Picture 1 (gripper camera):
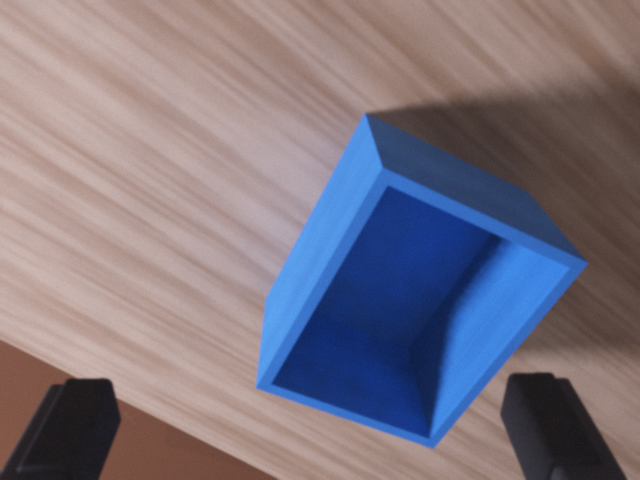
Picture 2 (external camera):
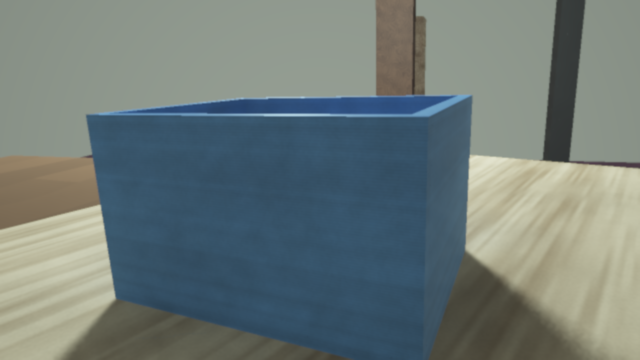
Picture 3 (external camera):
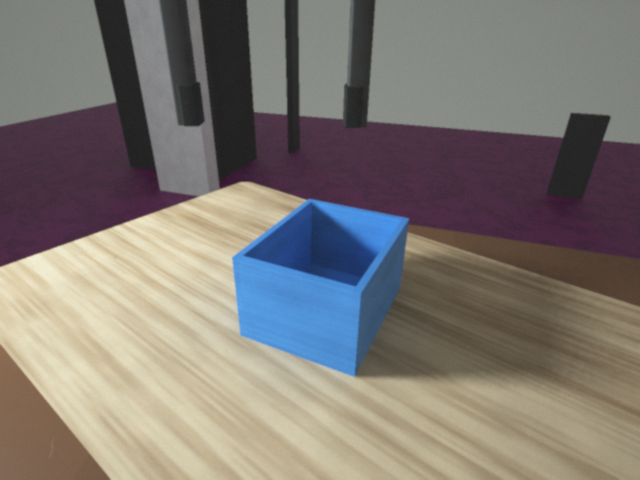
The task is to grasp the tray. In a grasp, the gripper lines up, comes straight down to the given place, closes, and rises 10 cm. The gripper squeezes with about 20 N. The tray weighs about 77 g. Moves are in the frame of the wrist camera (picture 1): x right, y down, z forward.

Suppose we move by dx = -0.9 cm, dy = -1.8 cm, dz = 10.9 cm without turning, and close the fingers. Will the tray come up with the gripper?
Yes.

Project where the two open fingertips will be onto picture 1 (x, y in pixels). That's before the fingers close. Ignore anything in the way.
(194, 278) and (394, 277)

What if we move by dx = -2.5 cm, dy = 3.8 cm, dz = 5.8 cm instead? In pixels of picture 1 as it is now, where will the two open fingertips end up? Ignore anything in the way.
(106, 467) and (364, 463)

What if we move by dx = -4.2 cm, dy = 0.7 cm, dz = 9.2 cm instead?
(96, 348) and (312, 345)

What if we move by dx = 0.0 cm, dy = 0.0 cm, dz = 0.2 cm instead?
(122, 396) and (499, 391)

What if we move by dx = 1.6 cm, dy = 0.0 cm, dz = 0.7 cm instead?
(200, 390) and (563, 386)

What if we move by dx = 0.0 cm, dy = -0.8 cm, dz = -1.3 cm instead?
(93, 374) and (524, 369)

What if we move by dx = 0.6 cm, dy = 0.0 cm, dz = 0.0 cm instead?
(147, 399) and (532, 394)

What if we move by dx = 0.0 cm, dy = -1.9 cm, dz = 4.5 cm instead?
(173, 291) and (453, 288)
